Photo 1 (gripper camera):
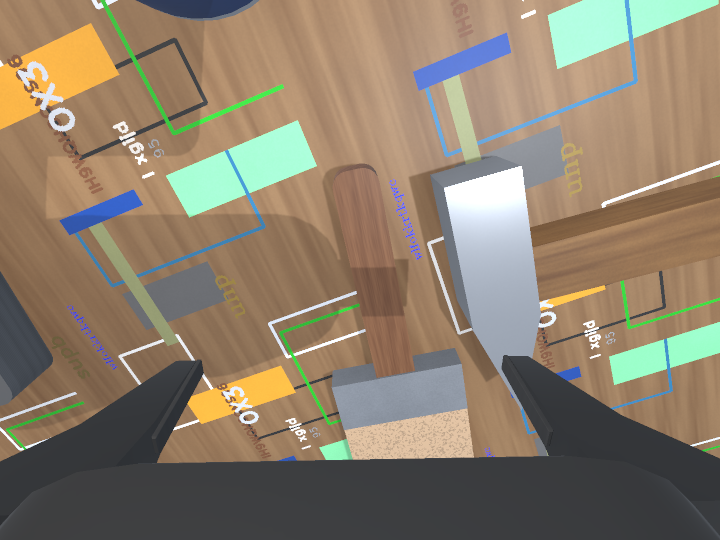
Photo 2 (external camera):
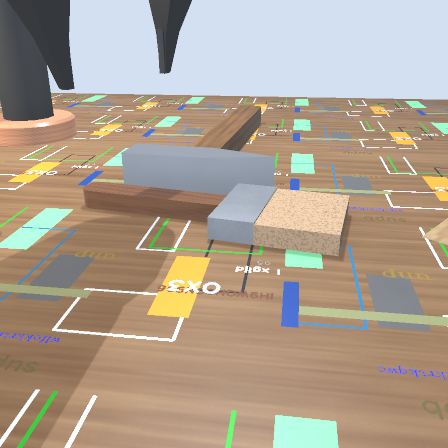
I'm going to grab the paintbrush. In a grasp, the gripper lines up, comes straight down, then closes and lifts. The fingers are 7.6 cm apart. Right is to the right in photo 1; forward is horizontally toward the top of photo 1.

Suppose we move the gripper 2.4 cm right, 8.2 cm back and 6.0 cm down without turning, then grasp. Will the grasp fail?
Yes

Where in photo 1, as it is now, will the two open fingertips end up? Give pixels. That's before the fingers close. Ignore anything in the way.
(322, 435) and (485, 433)

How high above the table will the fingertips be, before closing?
2.0 cm
